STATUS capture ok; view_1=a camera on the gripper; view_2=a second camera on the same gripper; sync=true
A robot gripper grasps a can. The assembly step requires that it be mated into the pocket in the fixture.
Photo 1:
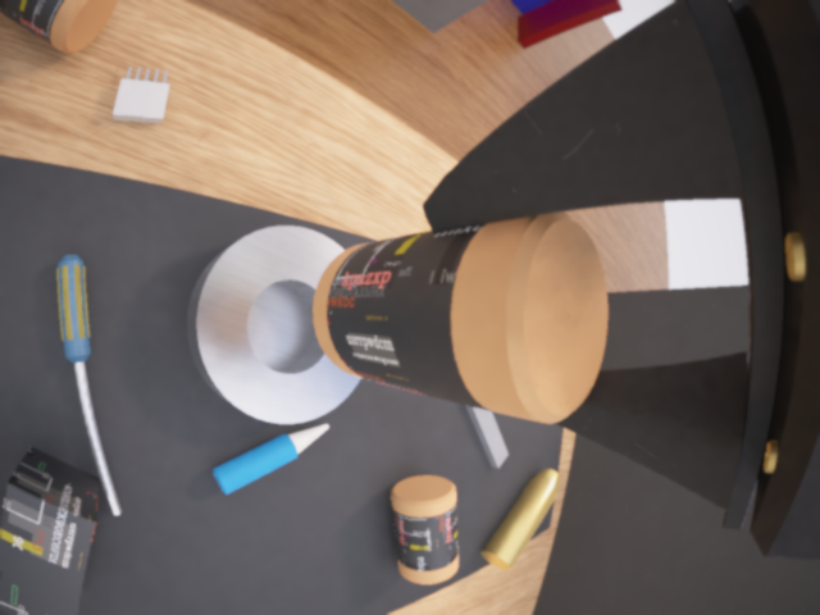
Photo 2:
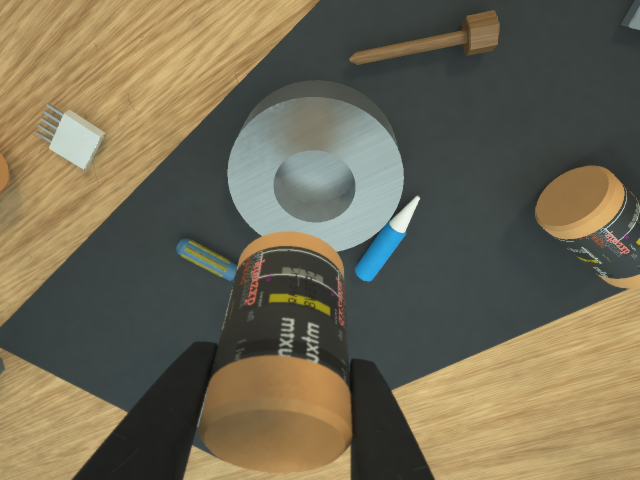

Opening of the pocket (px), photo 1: [291, 326]
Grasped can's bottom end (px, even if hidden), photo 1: [369, 310]
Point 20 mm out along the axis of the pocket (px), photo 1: [311, 326]
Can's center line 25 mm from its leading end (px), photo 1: [423, 312]
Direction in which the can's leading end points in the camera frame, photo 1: [-0.65, -0.03, 0.76]
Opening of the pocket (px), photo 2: [314, 188]
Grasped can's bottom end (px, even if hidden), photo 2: [291, 269]
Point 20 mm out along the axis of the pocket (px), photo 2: [312, 208]
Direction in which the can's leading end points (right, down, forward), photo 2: [0.02, -0.63, 0.77]
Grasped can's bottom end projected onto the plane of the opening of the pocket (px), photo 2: [303, 187]
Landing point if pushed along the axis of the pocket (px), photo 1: [284, 316]
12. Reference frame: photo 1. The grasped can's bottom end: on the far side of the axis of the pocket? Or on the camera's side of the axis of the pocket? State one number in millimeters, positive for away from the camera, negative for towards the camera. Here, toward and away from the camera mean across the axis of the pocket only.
-3.4
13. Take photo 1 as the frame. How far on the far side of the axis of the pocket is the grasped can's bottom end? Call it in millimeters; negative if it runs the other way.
-3.4
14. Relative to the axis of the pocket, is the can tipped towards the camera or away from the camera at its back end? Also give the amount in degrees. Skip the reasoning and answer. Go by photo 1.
1° towards
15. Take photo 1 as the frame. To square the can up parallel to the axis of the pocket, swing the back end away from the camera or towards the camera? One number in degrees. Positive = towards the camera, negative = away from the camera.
-1
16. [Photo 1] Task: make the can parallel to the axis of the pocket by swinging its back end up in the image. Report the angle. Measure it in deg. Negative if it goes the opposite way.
3
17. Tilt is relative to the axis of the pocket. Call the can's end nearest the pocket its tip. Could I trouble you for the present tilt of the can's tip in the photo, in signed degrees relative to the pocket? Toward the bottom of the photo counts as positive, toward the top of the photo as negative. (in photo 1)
-3°
